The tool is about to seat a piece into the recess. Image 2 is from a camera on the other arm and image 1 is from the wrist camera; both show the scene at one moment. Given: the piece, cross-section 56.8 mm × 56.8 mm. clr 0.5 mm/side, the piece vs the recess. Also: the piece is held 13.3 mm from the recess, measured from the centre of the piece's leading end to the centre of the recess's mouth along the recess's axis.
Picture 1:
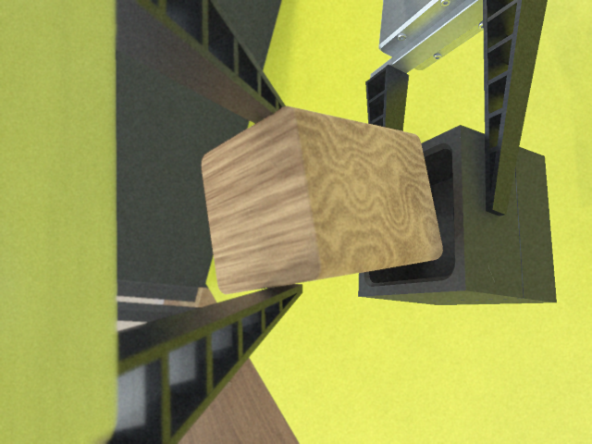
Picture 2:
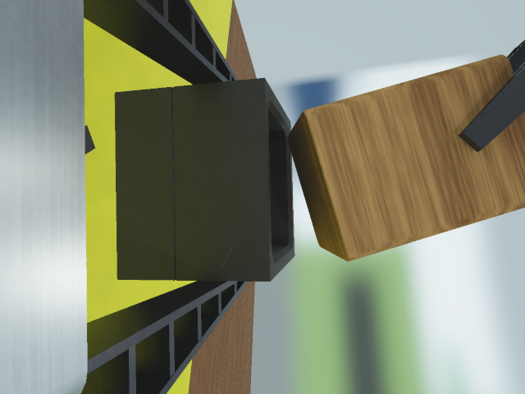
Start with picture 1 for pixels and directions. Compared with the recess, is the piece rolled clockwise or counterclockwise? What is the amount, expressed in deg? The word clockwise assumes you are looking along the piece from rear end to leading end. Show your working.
Across its leading end, its midline runs from [367, 151] to [389, 267]
Matched to the recess, that would run from [369, 150] to [387, 267]
So it's rolled about 2° counterclockwise
=> Counterclockwise, 2 deg

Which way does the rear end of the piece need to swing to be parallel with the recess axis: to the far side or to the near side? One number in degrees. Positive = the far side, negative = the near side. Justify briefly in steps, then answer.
If it were straight, the piece would be seen about 53° from end-on
It's seen about 35° from end-on
Its rear end leans 53 - 35 = 18° to the near side, so its leading end points to the far side
=> 18

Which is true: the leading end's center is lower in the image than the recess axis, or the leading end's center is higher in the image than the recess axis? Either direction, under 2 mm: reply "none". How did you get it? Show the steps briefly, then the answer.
Leading end at [378, 208], recess at [403, 219]
Gap along the axis ≈ 13.3 mm
Pushed straight in, it lands at [400, 212]
Its miss has a component of 5.9 px toward the top of the picture
Scale that way ≈ 2.05 px/mm
Offset = 5.9 / 2.05 = 2.9 mm
=> Higher

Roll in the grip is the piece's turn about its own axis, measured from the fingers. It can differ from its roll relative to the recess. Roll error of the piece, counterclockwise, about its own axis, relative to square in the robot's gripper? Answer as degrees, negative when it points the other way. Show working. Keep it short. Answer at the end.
Across its leading end, its midline runs from [367, 151] to [389, 267]
Square in the fingers, that would run from [375, 148] to [381, 267]
So it's rolled about 10° counterclockwise
=> 10

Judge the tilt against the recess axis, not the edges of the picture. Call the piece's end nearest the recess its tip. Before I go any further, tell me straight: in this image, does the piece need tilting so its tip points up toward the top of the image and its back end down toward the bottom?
No

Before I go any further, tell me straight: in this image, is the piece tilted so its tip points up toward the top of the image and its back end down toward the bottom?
Yes

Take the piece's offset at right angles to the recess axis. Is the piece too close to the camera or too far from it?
Too far

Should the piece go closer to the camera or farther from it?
Closer
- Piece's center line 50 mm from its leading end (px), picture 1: [304, 208]
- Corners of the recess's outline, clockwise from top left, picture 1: [368, 179], [448, 144], [451, 274], [365, 283]
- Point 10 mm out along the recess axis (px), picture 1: [387, 216]
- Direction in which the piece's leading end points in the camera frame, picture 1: [0.72, -0.03, 0.69]
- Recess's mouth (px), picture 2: [282, 184]
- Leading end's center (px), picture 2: [312, 189]
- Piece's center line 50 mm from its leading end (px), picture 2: [423, 156]
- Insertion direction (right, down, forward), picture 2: [-0.98, 0.03, 0.20]
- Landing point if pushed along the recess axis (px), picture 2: [281, 190]
